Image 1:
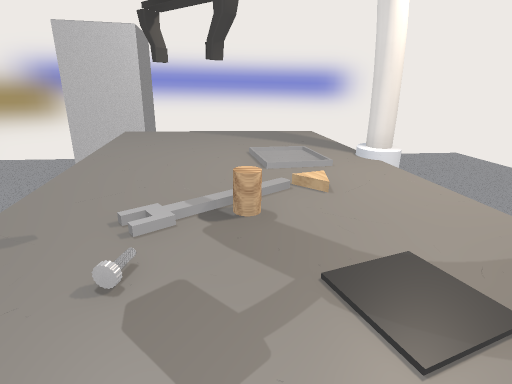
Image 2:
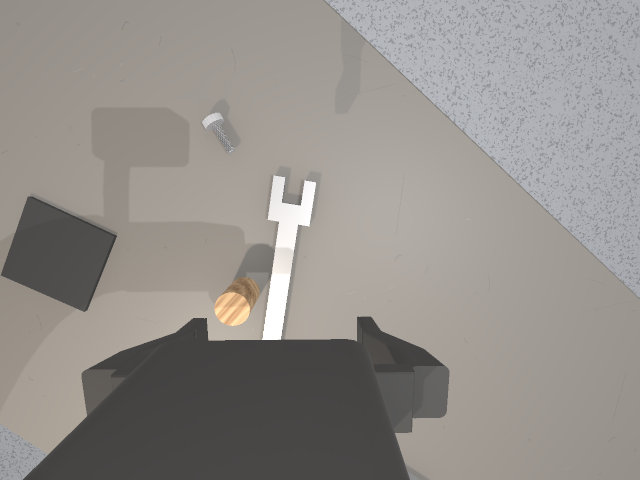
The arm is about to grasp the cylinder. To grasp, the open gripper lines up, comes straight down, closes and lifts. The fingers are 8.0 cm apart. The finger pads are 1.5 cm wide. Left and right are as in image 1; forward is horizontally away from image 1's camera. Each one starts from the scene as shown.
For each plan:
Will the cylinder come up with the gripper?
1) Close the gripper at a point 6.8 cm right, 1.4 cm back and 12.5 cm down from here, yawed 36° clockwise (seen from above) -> Yes.
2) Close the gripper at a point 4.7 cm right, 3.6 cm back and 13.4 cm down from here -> No.
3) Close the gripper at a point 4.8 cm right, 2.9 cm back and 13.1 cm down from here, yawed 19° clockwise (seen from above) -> No.
